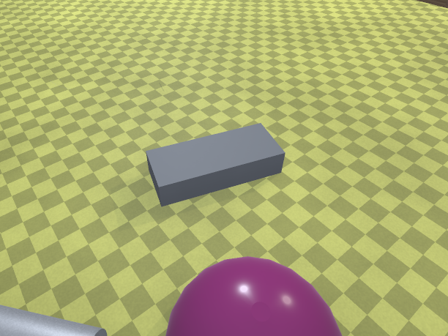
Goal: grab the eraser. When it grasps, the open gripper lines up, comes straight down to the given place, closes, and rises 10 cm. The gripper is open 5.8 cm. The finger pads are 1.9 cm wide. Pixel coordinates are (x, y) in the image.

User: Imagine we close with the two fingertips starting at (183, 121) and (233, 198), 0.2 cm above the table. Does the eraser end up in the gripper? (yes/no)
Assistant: yes
